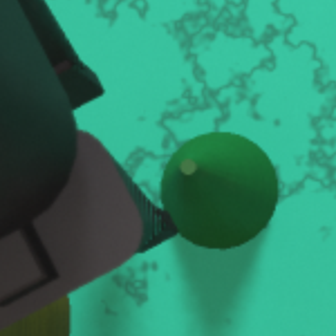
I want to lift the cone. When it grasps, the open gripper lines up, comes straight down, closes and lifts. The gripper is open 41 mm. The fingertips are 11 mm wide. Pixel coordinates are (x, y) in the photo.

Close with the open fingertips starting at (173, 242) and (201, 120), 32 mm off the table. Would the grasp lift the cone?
Yes.
